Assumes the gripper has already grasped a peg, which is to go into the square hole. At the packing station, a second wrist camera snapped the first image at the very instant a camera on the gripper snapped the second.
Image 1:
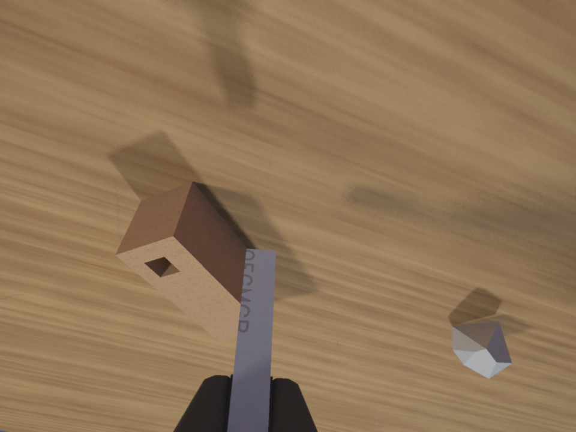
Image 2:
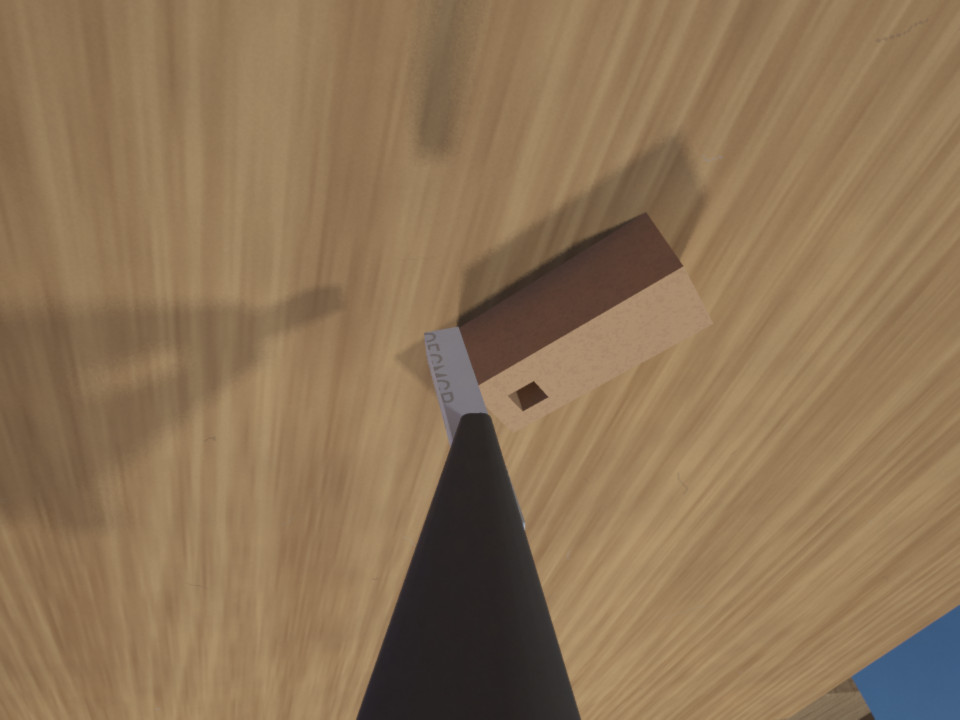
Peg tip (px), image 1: [260, 256]
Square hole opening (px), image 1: [162, 267]
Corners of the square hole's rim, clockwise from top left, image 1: [143, 262], [164, 256], [180, 271], [160, 277]
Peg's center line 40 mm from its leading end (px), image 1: [249, 403]
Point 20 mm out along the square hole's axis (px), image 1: [144, 317]
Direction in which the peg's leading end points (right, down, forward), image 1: [0.02, -0.76, 0.65]
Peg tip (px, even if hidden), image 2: [442, 341]
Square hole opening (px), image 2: [528, 396]
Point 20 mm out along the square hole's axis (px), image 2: [543, 448]
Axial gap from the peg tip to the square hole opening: 10.4 mm
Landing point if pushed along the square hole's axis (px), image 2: [437, 315]
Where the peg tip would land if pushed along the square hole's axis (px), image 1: [263, 230]
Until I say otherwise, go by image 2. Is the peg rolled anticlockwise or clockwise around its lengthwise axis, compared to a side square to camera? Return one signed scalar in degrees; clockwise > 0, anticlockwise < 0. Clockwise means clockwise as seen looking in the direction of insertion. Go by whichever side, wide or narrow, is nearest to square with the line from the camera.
8
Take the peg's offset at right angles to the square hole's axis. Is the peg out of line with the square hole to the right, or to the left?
left
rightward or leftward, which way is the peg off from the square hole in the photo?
leftward
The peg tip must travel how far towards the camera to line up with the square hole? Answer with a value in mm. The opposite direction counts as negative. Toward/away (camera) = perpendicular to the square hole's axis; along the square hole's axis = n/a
-38.1
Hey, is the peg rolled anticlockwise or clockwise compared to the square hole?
Clockwise
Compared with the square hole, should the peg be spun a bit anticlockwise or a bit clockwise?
anticlockwise
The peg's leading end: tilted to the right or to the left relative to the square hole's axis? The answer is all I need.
Left
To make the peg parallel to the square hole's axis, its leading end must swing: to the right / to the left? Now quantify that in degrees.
Right, 4 deg
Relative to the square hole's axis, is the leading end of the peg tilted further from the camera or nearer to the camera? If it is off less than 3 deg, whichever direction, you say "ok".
ok
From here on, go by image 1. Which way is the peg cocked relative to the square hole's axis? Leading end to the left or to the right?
Left
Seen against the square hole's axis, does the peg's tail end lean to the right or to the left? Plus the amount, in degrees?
Right, 3 deg
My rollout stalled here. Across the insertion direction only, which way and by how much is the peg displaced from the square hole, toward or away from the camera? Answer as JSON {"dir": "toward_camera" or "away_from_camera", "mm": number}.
{"dir": "toward_camera", "mm": 30.7}
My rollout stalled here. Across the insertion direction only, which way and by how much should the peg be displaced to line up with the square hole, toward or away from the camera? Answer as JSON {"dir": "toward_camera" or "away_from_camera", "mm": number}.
{"dir": "away_from_camera", "mm": 30.7}
